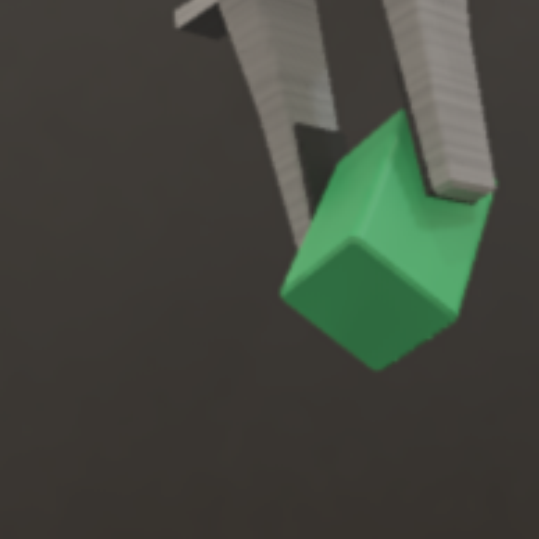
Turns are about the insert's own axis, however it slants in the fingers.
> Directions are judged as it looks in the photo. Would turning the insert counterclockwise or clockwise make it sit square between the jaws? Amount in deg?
clockwise, 10.4 degrees
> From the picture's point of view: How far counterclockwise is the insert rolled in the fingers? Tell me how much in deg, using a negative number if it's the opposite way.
10.4
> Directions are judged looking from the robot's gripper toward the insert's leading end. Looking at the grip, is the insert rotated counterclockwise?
no
